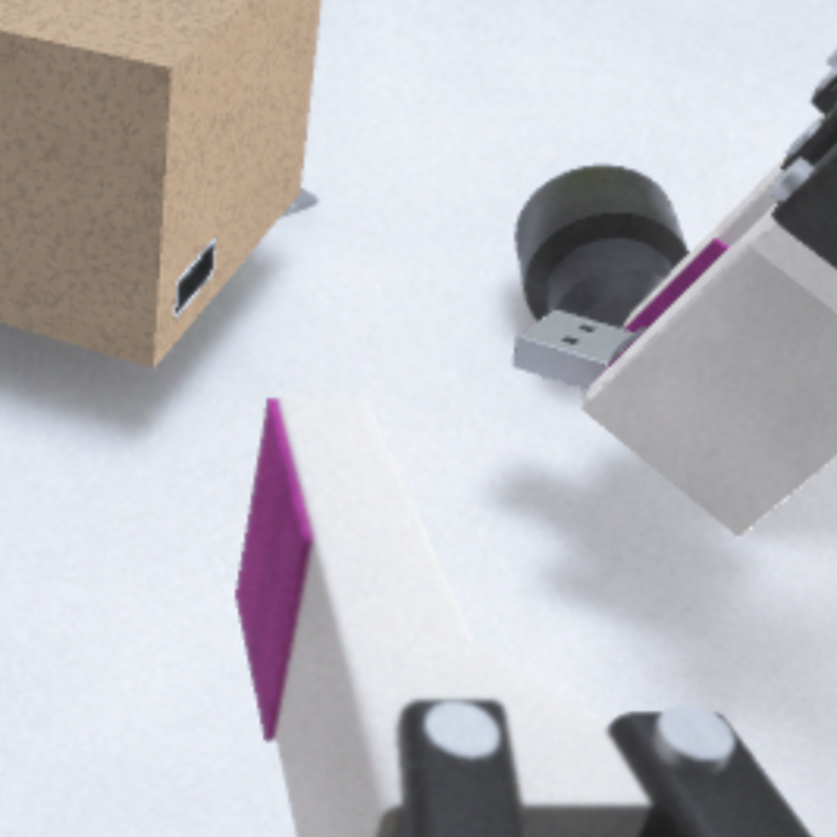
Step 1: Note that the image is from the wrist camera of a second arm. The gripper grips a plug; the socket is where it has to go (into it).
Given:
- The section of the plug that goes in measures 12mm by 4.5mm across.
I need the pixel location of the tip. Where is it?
(532, 337)

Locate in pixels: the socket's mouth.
(195, 277)

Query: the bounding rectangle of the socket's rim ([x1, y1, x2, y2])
[175, 241, 214, 315]

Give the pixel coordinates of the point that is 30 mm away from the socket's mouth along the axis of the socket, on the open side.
(403, 334)

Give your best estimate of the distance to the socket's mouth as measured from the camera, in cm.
24.7 cm

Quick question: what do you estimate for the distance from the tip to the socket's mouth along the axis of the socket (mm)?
45.7 mm

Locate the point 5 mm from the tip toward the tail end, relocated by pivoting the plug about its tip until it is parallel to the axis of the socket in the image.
(572, 348)

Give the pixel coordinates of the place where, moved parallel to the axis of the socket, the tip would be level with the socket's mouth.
(205, 250)

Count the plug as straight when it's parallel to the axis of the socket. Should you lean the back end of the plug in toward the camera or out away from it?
away

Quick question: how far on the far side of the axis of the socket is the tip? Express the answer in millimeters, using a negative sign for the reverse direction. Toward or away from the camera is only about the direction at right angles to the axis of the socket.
1.1

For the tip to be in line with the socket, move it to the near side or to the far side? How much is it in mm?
Near side, 1.1 mm

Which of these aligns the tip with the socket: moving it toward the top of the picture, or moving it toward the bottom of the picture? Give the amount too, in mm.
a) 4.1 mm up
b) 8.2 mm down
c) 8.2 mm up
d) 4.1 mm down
d

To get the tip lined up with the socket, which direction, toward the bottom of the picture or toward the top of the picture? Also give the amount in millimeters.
Down, 4.1 mm

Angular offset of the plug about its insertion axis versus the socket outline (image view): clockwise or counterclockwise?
clockwise

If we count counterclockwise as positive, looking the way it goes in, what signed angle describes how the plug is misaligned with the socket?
-9°

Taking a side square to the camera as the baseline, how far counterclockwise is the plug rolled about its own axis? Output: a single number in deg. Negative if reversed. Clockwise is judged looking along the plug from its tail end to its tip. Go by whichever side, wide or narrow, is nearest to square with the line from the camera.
24

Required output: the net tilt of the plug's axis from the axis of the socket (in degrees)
11°
